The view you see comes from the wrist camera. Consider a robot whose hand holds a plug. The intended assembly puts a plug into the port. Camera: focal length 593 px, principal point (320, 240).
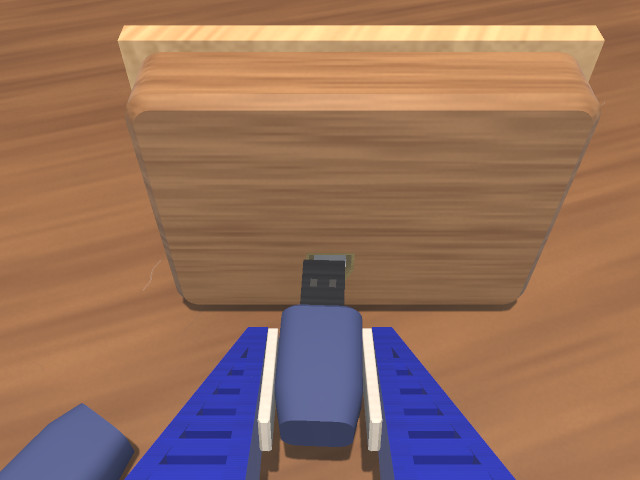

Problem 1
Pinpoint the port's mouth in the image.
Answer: (330, 266)

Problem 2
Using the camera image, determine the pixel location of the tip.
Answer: (324, 271)

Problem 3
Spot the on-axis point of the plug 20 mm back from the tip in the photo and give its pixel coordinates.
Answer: (320, 361)

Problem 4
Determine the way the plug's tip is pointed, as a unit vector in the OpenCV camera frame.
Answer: [0.04, -0.75, 0.66]

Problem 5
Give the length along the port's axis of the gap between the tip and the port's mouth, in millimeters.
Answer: 1.4

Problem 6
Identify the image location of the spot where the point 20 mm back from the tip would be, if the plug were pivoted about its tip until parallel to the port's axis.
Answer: (324, 361)

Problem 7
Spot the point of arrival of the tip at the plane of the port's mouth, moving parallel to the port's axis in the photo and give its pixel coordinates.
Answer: (324, 265)

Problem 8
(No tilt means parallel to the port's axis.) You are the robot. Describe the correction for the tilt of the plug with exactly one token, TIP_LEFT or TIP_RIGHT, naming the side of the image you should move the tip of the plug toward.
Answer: TIP_LEFT

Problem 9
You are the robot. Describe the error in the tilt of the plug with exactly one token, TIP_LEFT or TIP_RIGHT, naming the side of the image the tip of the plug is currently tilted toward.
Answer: TIP_RIGHT

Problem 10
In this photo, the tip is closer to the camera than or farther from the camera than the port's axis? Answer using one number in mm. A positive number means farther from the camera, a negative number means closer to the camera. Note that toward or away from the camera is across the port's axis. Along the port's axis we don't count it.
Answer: -0.4
